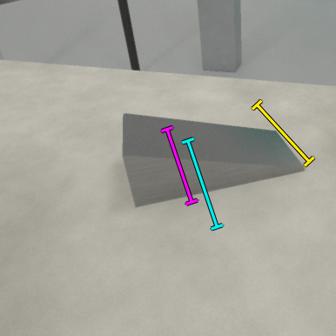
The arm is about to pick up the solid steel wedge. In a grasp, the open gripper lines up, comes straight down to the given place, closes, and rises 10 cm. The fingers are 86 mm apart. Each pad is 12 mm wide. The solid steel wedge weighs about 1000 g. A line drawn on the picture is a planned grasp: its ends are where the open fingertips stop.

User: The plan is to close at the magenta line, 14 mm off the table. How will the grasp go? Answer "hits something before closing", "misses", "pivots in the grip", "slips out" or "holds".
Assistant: holds
